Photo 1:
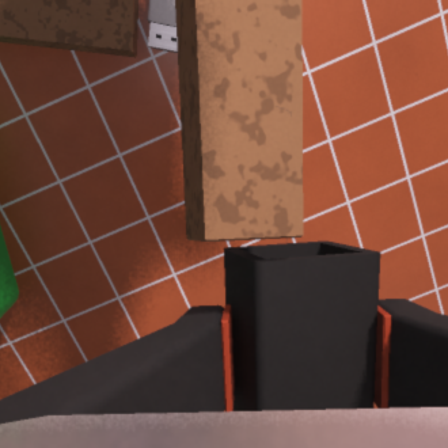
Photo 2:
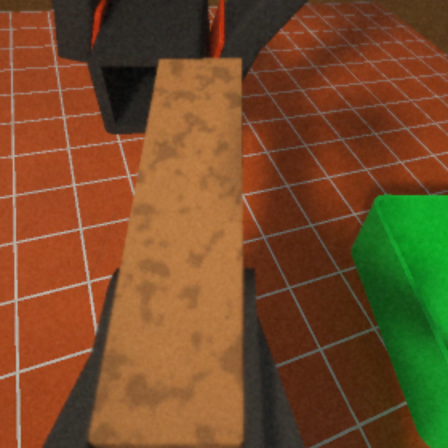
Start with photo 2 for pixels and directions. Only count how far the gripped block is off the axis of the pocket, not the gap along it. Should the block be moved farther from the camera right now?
Yes
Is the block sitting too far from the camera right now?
No
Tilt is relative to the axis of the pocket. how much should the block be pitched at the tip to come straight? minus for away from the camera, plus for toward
-4°
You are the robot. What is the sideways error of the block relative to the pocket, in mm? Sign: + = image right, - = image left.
+14 mm
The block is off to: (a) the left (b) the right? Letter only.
b
